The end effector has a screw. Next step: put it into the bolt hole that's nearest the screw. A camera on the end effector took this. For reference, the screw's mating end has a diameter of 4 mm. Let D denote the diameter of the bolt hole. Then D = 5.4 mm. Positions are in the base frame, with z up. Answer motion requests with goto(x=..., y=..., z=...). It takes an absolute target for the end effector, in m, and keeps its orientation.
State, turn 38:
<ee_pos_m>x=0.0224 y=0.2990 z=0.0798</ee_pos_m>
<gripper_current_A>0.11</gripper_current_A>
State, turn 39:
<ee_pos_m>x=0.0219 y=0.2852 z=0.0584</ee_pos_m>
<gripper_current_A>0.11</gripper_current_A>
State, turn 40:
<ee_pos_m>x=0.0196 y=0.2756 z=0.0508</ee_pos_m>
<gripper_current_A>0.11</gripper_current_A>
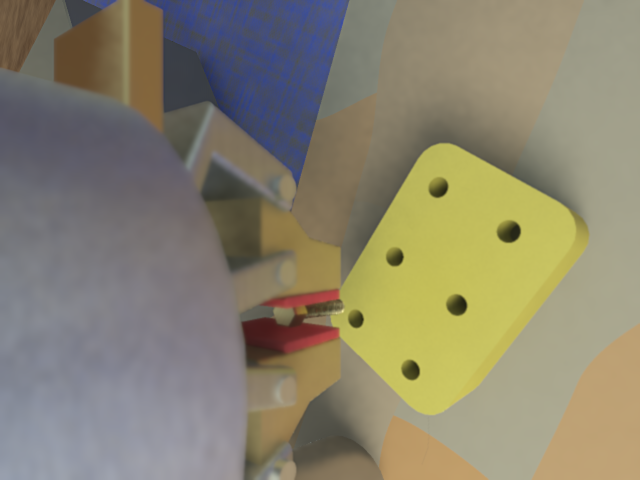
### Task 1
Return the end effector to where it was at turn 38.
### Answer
goto(x=0.0224, y=0.2990, z=0.0798)

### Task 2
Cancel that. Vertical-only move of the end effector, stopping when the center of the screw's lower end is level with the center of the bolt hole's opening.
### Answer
goto(x=0.0196, y=0.2756, z=0.0384)
